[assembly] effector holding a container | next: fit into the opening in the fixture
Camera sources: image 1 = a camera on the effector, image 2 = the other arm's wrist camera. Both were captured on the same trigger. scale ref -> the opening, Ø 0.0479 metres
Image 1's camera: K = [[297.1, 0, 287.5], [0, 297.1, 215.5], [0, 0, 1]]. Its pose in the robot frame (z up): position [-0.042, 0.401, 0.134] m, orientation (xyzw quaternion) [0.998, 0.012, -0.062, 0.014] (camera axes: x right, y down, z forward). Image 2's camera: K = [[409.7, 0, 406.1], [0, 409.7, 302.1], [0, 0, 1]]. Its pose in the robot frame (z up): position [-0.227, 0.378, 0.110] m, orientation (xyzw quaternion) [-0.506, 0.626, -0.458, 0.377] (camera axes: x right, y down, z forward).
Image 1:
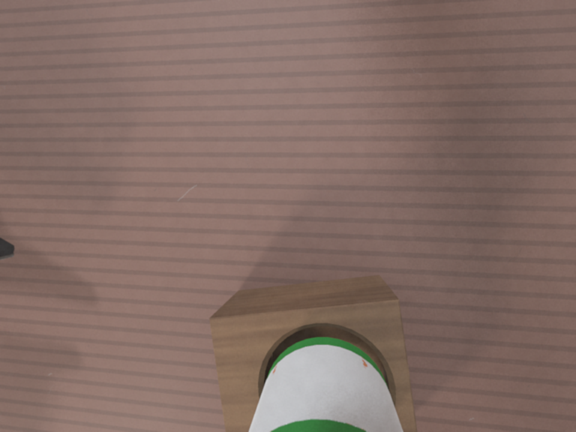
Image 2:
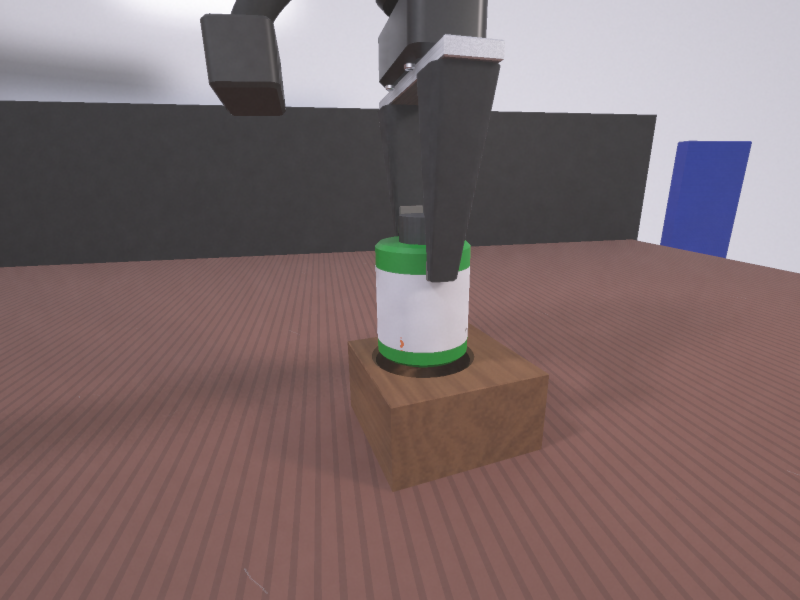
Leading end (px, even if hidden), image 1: [325, 394]
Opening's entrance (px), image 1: [325, 390]
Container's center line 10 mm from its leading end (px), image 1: [325, 412]
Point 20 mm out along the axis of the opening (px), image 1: [324, 430]
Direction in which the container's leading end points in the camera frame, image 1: [0.13, -0.03, 0.99]
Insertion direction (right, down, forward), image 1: [0.12, -0.03, 0.99]
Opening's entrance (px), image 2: [422, 353]
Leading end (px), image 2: [422, 349]
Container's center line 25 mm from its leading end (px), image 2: [422, 302]
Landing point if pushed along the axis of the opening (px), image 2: [422, 353]
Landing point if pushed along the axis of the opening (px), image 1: [325, 390]
